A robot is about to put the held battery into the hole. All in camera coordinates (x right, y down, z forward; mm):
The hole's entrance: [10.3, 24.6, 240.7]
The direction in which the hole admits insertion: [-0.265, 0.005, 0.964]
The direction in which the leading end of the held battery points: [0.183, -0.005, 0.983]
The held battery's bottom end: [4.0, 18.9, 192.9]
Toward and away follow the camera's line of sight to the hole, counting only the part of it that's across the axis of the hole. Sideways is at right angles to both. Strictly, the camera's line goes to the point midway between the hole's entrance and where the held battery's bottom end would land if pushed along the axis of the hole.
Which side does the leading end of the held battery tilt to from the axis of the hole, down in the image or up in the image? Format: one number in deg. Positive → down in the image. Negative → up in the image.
-8
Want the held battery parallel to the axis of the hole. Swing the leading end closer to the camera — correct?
yes
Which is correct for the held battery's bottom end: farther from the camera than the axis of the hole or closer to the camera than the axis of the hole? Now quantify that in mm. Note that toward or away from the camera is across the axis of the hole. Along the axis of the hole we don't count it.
closer, 19.4 mm
